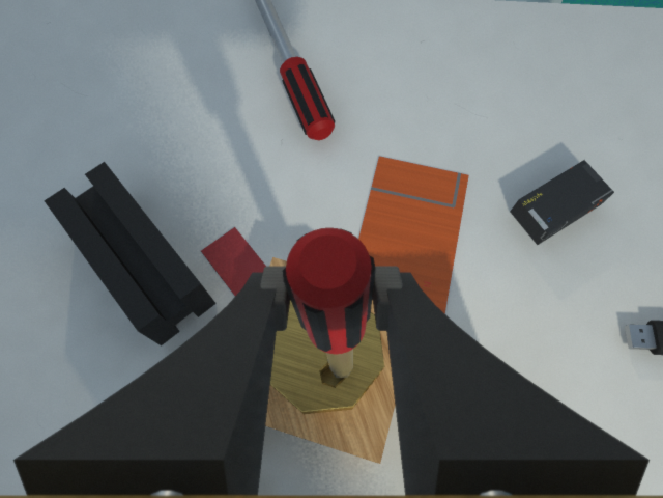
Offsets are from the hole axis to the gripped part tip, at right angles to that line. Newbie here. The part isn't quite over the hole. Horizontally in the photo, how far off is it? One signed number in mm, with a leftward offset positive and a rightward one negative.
-4 mm
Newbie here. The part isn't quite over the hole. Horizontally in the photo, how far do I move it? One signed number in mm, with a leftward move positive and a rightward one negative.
+4 mm
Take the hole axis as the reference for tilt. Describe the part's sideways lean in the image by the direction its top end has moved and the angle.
Left, 2°
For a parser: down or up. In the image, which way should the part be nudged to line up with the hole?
down
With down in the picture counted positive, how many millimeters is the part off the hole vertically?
-3 mm
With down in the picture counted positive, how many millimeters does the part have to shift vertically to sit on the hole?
3 mm
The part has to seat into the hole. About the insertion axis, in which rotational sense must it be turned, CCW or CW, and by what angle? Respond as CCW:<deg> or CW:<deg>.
CW:17
